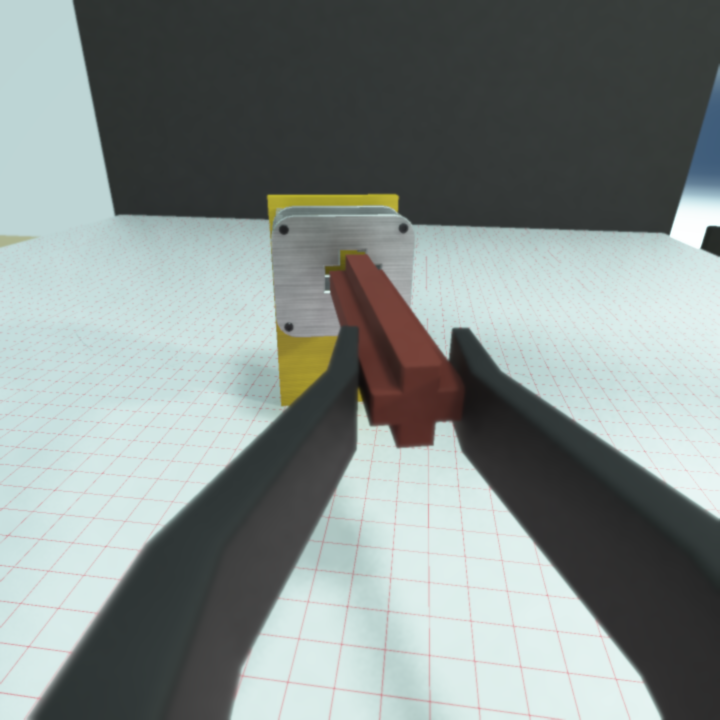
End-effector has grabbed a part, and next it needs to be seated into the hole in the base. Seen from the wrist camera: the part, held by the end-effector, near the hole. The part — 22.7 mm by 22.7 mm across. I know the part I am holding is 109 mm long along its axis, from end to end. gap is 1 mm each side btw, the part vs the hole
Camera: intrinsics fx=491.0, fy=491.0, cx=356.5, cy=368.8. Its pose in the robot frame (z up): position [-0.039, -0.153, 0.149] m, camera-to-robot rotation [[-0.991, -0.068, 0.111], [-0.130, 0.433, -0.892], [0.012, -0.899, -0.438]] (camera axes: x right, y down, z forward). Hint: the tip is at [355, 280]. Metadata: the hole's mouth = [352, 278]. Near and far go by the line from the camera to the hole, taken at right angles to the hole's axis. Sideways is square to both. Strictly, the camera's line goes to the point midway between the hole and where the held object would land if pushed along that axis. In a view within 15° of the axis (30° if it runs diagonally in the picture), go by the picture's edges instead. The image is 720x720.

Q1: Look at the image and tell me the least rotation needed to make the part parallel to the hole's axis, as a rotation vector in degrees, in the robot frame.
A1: [0, 0, 0]
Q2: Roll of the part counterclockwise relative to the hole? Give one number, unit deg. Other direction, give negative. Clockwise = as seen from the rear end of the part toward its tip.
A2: 0
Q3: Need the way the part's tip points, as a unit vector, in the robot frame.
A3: [0.26, -0.96, 0.00]
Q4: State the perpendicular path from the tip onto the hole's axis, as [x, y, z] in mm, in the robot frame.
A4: [0.5, 0.1, -0.8]
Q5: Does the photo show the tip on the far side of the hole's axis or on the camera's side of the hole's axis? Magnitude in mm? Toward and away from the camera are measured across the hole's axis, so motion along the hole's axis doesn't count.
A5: 0.5 mm to the camera's side
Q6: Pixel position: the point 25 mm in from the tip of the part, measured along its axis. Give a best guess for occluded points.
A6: [364, 298]
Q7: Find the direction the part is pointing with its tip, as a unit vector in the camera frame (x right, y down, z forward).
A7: [-0.14, -0.43, 0.89]
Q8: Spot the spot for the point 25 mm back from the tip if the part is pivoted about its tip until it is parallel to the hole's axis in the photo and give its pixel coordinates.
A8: [364, 298]
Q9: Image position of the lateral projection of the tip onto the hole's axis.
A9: [354, 282]
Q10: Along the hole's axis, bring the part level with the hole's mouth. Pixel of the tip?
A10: [353, 276]
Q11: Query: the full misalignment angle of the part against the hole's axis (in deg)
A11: 0
